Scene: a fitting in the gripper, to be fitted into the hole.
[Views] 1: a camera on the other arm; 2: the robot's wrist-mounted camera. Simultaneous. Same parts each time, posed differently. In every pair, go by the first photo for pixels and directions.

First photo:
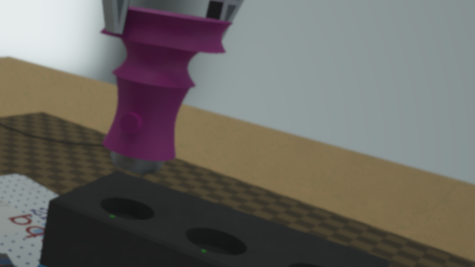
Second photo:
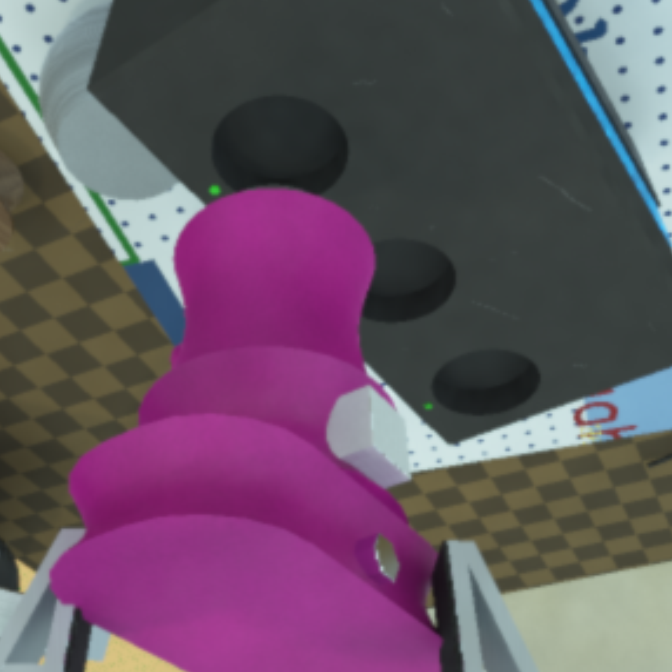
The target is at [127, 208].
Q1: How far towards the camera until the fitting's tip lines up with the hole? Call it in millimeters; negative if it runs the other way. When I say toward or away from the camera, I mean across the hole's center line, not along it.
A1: -0.4
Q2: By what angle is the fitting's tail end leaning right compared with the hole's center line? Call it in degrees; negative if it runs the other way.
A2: 0.0
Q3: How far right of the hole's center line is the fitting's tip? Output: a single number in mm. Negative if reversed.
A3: -0.3

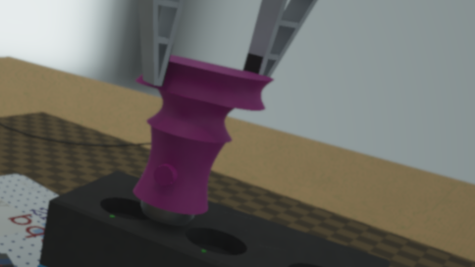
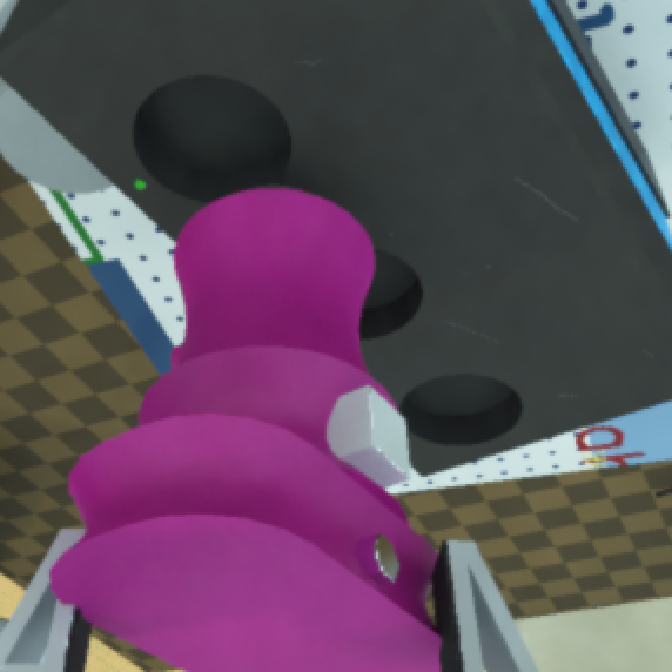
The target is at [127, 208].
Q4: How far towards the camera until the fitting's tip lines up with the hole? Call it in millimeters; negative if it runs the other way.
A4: -7.6
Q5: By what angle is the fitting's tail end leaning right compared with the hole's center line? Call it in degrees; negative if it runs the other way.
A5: +1.9
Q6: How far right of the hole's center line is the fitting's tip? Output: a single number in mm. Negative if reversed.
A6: +18.6

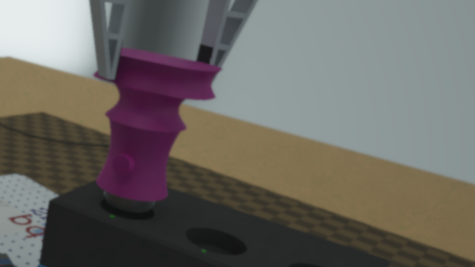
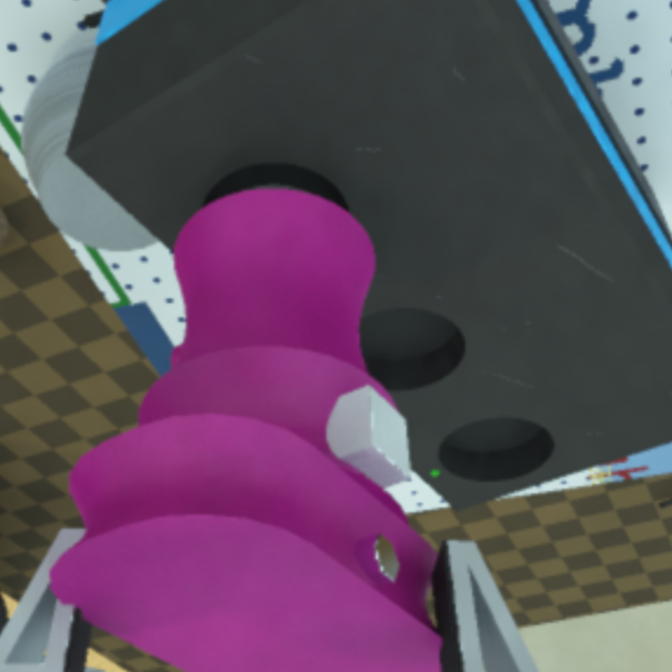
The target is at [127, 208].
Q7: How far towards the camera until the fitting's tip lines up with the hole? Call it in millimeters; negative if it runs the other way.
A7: 0.0
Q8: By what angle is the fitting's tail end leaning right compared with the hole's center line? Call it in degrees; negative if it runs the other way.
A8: 0.0
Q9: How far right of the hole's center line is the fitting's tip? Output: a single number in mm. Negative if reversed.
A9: 0.0

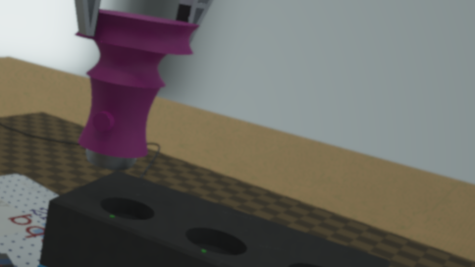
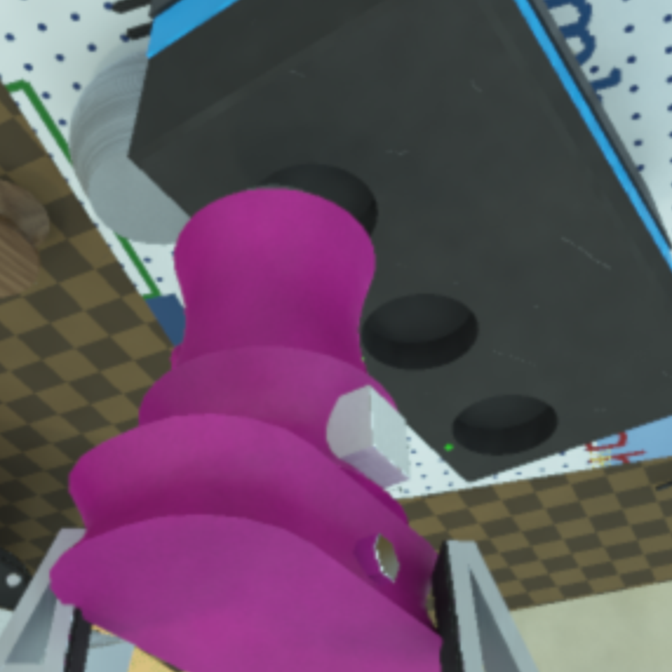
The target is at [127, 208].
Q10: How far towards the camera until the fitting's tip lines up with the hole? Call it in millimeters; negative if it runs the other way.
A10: +7.8
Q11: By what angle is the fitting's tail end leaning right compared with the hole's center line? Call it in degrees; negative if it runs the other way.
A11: 0.0
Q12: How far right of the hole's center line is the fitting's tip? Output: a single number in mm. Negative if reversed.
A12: -13.0

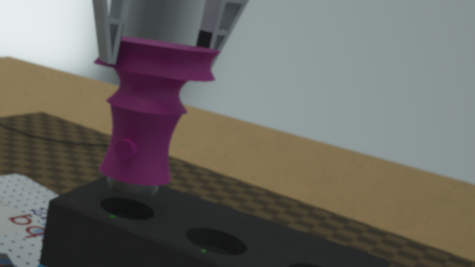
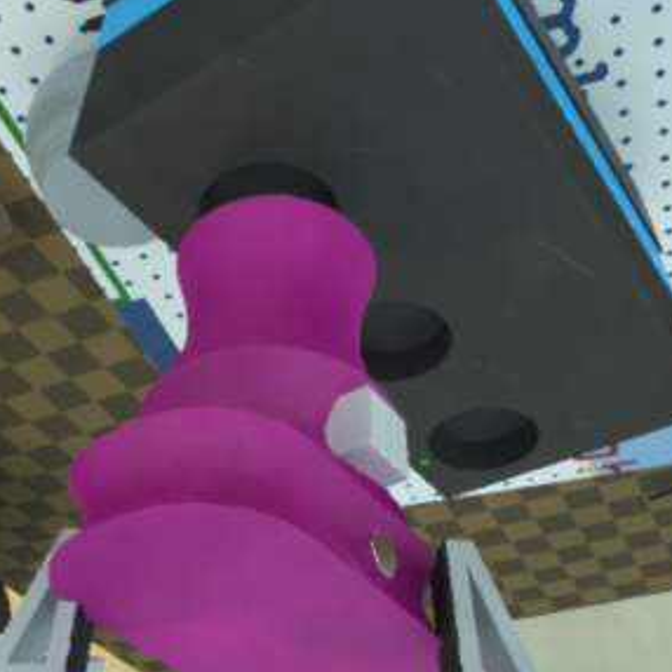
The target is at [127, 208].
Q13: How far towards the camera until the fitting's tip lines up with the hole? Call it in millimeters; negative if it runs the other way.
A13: +2.9
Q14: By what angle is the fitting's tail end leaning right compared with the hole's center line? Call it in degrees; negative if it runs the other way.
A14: -1.6
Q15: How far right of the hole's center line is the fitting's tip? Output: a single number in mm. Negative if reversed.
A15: +0.3

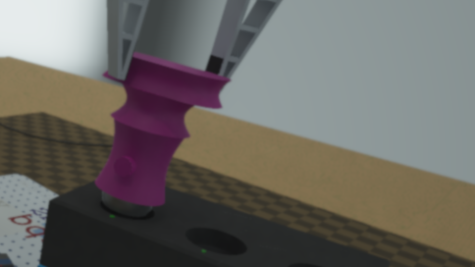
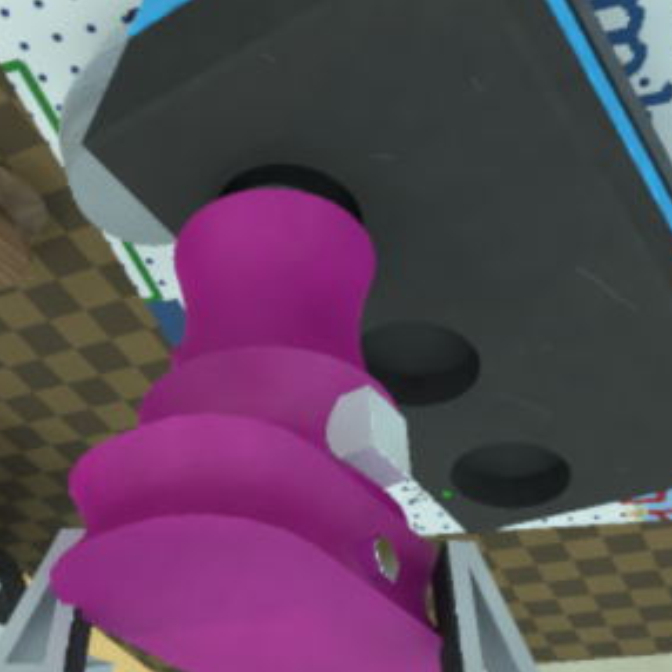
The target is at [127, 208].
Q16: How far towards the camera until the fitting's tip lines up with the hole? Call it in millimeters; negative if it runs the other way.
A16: -2.1
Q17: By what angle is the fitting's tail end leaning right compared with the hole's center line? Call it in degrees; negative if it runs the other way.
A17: +5.1
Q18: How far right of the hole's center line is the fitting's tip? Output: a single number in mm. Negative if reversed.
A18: -1.3
